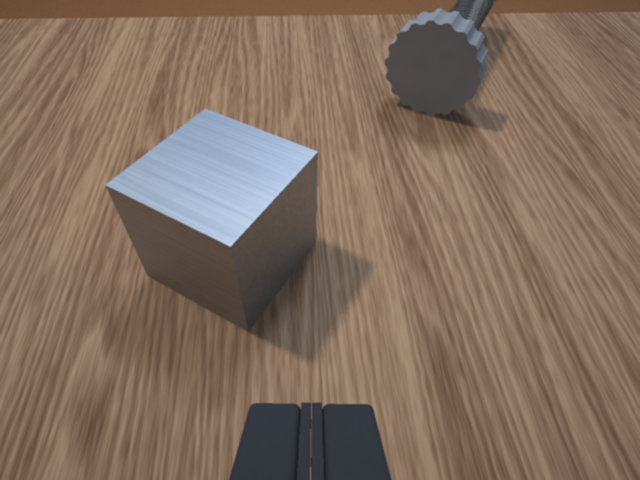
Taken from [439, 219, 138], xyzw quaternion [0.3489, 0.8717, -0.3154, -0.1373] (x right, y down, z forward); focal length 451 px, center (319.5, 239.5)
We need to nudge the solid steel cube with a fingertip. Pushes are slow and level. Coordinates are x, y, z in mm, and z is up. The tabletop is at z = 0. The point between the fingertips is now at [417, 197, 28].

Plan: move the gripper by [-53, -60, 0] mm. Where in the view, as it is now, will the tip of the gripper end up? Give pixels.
[303, 200]

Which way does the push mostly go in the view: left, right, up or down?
up

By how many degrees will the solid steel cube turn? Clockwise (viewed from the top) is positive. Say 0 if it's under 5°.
-23
